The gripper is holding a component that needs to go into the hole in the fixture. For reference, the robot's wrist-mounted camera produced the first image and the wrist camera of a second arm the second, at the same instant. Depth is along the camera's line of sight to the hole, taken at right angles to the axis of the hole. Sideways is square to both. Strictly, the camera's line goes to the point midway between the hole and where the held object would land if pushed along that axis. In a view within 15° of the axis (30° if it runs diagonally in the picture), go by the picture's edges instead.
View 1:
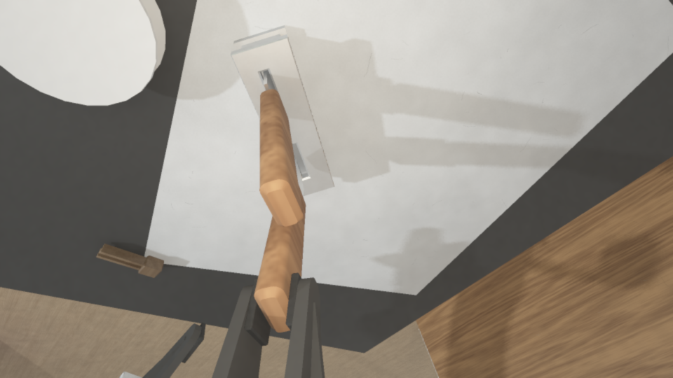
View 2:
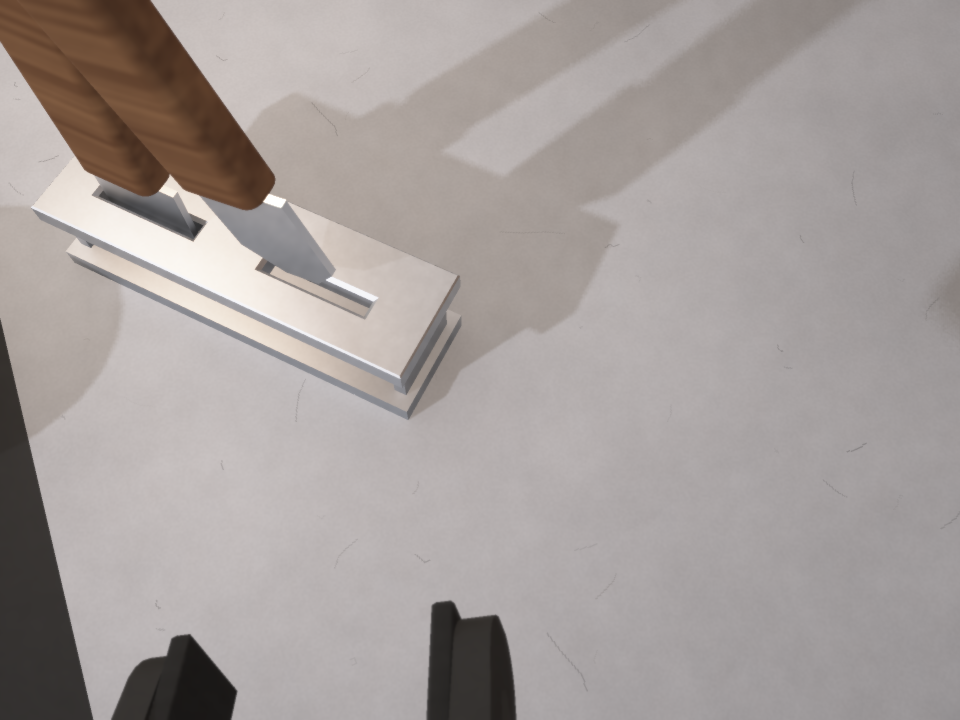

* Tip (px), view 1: (297, 165)

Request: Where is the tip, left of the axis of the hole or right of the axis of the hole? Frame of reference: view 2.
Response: Left

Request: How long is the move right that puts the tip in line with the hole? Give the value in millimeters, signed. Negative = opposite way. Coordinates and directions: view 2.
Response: 2.1

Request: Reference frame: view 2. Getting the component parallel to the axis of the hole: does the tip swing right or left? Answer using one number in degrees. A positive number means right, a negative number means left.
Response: -12

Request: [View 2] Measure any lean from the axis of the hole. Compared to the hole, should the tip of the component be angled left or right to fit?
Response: Left.
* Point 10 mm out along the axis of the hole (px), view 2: (308, 259)
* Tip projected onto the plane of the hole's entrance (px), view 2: (306, 286)

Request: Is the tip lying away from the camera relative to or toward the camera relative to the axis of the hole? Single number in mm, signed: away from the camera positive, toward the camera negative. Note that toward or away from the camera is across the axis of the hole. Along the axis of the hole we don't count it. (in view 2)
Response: -0.1
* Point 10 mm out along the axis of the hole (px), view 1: (301, 172)

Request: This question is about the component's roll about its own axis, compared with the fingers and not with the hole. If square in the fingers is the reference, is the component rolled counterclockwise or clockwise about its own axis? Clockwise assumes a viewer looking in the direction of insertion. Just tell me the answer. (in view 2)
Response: Counterclockwise
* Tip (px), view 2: (303, 276)

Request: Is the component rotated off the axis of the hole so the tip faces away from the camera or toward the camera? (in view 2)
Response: Toward

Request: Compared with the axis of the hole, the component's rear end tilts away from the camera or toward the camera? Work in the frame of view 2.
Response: Away
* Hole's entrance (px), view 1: (299, 162)
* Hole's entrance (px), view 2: (316, 283)
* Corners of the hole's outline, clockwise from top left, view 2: (270, 253), (372, 299), (363, 314), (260, 267)

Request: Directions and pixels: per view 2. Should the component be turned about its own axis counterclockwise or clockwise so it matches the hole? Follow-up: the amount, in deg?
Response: 0 deg
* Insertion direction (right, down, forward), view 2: [-0.01, 0.42, 0.91]
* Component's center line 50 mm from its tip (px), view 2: (180, 121)
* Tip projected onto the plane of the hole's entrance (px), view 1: (296, 161)

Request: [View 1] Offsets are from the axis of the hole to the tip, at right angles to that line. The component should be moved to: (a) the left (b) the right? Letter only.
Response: b

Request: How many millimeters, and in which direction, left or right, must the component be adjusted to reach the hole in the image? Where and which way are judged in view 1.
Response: 1.8 mm, right
